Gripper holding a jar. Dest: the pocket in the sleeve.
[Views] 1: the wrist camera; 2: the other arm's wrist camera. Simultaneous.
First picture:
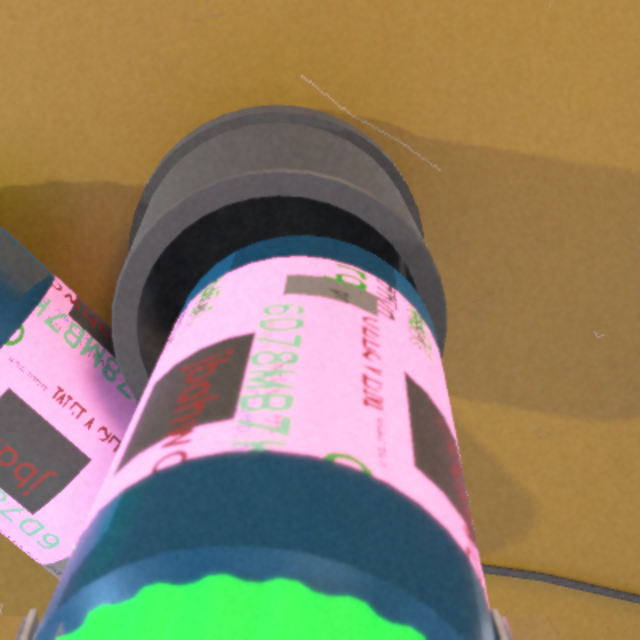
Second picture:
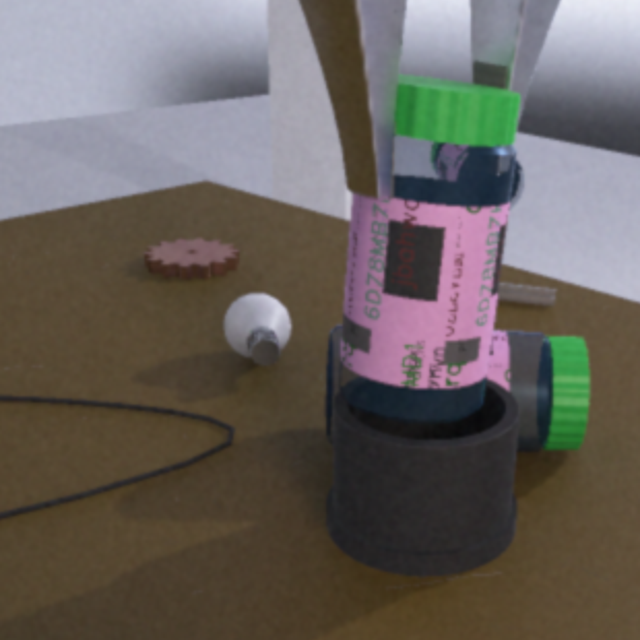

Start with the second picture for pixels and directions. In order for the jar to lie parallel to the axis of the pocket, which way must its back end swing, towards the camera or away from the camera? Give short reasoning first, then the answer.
If it were straight, the jar would be seen about 64° from end-on
It's seen about 69° from end-on
Its back end leans 69 - 64 = 5° away from the camera, so its leading end points towards the camera
Final answer: Towards

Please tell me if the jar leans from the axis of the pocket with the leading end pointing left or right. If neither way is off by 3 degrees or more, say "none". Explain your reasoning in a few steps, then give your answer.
Leading end at (410, 397)
50 mm back along its center line: (428, 225)
If it were straight, that would be at (416, 228)
The difference has a component of 12.0 px right
At about 3.74 px/mm, that's 12.0 / 3.74 = 3.2 mm
Its back end leans asin(3.2 / 50) = 4° that way, so its leading end points left
Final answer: Left

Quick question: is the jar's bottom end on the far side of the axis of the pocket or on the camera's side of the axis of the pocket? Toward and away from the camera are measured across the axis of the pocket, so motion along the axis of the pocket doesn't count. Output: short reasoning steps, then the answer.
The second picture: leading end at (410, 397), pocket at (427, 403)
The first picture: leading end at (305, 354), pocket at (279, 332)
Let g be the gap along the axis, d the offset away from the second picture's camera, and s the offset to the right in the second picture
s ≈ -4.9 mm
In the second picture it looks 1.3 mm out along the axis: 0.9 g + 0.44 d = 1.3
In the first picture it looks 4.0 mm across the axis (right is positive): -0.78 d - 0.62 s = 4.0
Solving: g = 2.0 mm, d = -1.2 mm
Final answer: Camera's side

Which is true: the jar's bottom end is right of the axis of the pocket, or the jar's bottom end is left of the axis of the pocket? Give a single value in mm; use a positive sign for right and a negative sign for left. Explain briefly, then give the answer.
Leading end at (410, 397), pocket at (427, 403)
Gap along the axis ≈ 2.0 mm
Pushed straight in, it lands at (410, 404)
Its miss has a component of 16.8 px left
Scale that way ≈ 3.45 px/mm
Offset = 16.8 / 3.45 = 4.9 mm
Final answer: -4.9
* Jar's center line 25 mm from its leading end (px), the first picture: (294, 439)
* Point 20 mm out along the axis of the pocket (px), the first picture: (281, 394)
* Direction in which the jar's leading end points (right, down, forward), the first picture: [0.10, -0.35, 0.93]
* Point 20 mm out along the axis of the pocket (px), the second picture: (430, 339)
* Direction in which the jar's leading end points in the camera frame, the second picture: [-0.13, 0.92, 0.38]
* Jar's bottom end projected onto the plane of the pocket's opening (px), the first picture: (304, 348)

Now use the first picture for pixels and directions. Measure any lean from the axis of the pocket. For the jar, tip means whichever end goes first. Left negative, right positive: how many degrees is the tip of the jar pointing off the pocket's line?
6°

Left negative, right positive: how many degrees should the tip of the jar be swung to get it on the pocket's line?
-6°
